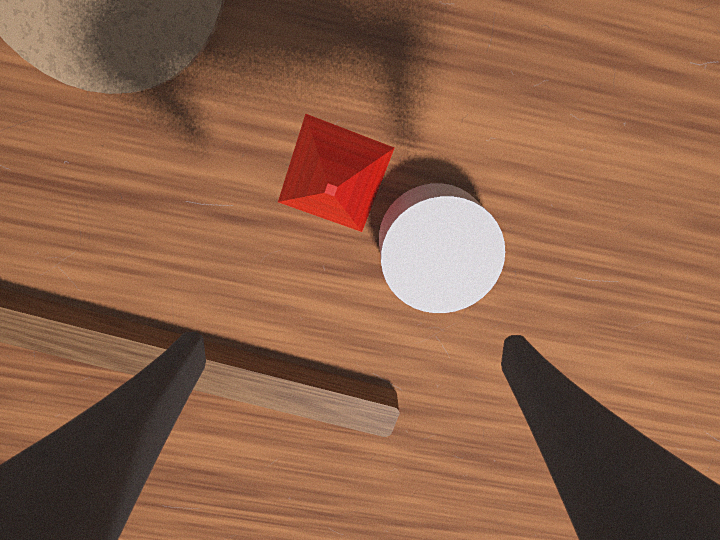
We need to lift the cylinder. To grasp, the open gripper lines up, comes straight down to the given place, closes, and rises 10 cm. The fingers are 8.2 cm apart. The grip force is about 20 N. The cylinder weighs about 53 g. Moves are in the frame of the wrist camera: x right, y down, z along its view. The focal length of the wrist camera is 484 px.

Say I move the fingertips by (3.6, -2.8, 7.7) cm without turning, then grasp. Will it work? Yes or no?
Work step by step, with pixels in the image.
Open fingertips: (343, 255) and (532, 257)
Their height above the table: 2.1 cm
Way in: clear.
The fingers overlap it by 0.6 cm from their tips.
Width at the pads: 5.1 cm
Once gripped, the pads press on it head-on.
Weight: about 53 g
Center of mass: (438, 247), 0.2 cm horizontally from the middle of where it's gripped
The pads can hold that.
Answer: Yes

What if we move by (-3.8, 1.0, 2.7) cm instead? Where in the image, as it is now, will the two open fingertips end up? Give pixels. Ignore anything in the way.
(115, 365) and (363, 367)

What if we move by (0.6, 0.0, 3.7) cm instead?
(254, 331) and (487, 333)

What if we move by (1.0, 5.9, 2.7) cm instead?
(261, 513) and (508, 515)

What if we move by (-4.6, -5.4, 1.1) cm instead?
(64, 163) and (339, 166)

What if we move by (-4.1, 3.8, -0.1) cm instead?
(51, 491) and (353, 493)

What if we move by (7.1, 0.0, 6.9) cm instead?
(426, 322) and (622, 324)

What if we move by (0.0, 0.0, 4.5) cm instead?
(243, 329) and (466, 331)
